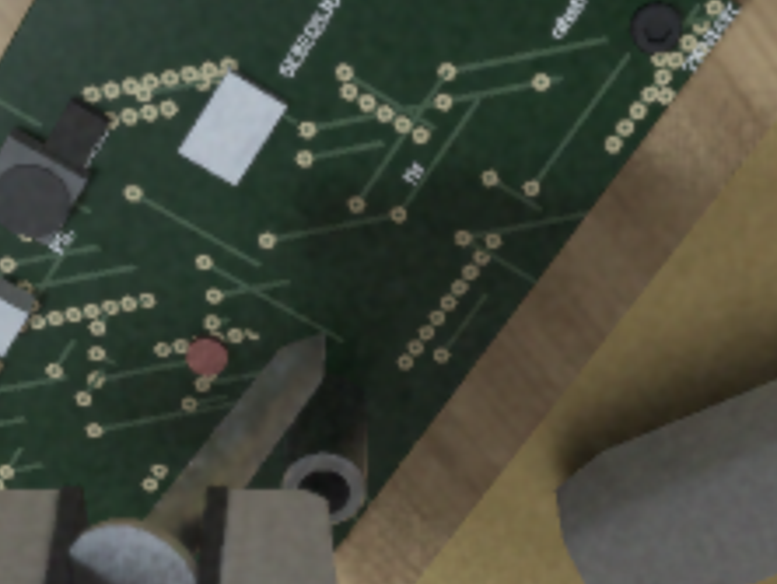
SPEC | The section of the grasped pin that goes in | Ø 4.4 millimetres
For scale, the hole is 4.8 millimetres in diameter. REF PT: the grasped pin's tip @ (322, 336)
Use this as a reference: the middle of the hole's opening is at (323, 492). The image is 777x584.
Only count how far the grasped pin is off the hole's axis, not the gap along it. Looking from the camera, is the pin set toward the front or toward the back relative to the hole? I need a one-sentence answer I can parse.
It is set toward the front.

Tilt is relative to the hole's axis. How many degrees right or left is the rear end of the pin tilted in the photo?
16° left.

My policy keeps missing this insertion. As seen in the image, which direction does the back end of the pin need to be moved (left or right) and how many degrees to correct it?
Right, 16 degrees

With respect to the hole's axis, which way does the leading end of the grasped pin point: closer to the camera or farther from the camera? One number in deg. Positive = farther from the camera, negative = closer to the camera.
1
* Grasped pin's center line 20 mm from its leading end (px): (243, 440)
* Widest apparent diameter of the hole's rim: 53 px
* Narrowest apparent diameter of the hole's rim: 45 px
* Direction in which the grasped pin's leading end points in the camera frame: [0.23, -0.44, 0.86]
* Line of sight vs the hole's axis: 32 degrees
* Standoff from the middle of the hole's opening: 0 mm
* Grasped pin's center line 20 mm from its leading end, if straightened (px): (313, 454)
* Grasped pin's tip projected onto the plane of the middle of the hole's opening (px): (322, 335)
